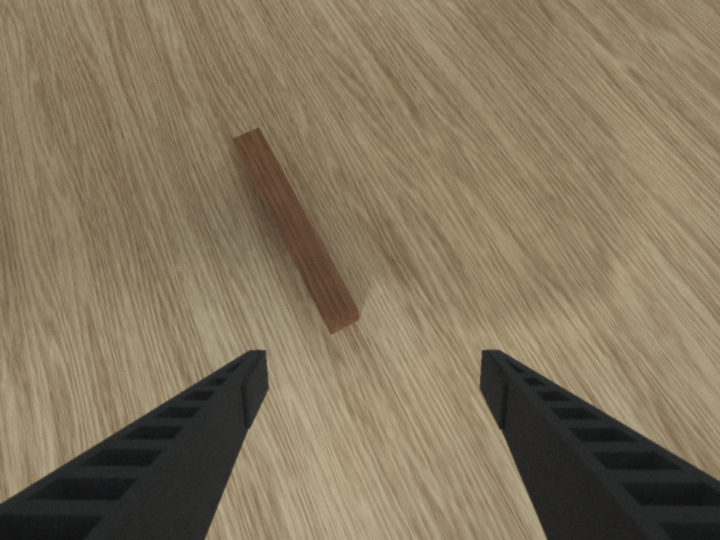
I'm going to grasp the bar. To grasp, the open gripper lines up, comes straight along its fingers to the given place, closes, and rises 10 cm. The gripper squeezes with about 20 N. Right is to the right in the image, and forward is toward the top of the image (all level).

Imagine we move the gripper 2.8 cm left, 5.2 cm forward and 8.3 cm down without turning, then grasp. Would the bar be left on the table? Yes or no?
No

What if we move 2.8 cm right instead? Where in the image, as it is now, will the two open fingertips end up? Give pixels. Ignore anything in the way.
[344, 369] and [559, 368]

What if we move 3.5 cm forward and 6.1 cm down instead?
[300, 316] and [444, 316]
